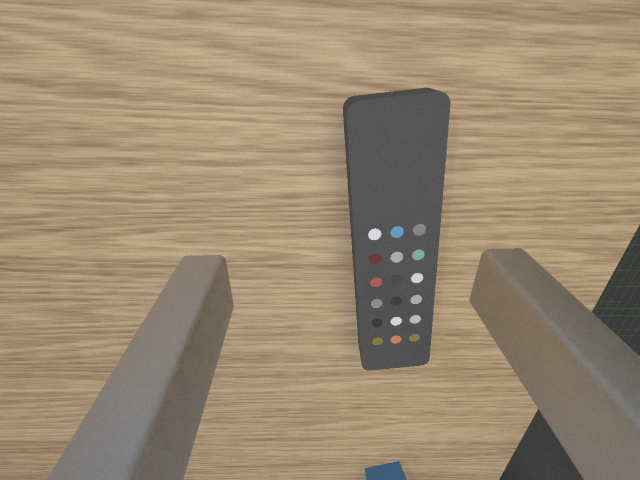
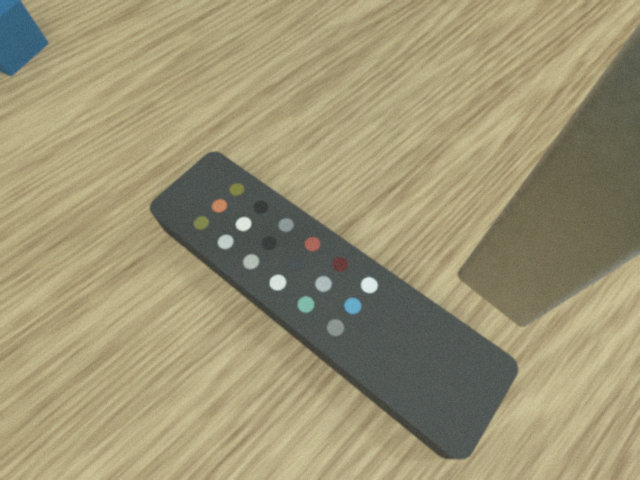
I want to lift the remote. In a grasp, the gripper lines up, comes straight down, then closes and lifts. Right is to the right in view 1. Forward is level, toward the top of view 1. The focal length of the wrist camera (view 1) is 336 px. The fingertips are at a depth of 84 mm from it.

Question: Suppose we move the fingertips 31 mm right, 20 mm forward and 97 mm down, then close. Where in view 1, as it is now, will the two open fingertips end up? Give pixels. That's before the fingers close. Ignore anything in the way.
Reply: (332, 124) and (460, 122)

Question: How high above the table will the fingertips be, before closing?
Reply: 12 mm

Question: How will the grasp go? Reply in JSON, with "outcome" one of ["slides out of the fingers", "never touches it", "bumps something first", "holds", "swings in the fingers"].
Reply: {"outcome": "holds"}

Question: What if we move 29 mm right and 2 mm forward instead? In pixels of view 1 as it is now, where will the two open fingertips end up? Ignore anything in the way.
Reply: (346, 274) and (589, 268)

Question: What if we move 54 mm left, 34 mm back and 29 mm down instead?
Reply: (110, 314) and (276, 309)

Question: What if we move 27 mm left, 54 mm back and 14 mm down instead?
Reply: (181, 383) and (350, 378)

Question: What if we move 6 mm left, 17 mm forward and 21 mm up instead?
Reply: (153, 274) and (512, 265)

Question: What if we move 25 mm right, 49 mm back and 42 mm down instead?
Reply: (322, 314) and (462, 310)

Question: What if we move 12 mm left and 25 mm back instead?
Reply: (198, 355) and (413, 349)

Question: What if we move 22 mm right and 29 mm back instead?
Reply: (318, 362) and (524, 356)

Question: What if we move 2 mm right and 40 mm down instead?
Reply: (259, 214) and (432, 211)
